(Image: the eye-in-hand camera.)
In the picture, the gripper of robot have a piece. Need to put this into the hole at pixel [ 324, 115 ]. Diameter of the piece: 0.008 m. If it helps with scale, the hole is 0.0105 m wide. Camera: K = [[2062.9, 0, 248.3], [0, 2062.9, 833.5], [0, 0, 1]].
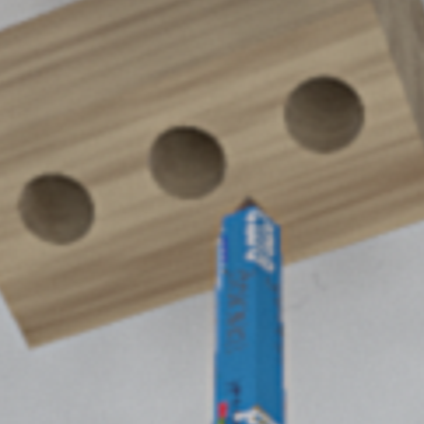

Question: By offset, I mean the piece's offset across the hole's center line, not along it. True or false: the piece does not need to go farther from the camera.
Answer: True
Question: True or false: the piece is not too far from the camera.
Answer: False
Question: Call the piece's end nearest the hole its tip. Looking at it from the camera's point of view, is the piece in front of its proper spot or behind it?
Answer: behind
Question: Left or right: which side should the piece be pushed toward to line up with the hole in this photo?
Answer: right
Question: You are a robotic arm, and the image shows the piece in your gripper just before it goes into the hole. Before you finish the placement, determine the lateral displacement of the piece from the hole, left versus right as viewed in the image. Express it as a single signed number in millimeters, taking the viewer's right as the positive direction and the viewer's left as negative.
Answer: -7.9 mm
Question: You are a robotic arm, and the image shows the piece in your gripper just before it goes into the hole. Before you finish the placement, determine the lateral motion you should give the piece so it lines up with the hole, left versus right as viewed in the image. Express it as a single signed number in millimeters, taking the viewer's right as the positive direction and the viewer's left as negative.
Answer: +7.9 mm
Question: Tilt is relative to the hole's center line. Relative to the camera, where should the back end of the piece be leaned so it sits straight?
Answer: Away from the camera
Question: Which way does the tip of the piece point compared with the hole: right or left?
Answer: Left
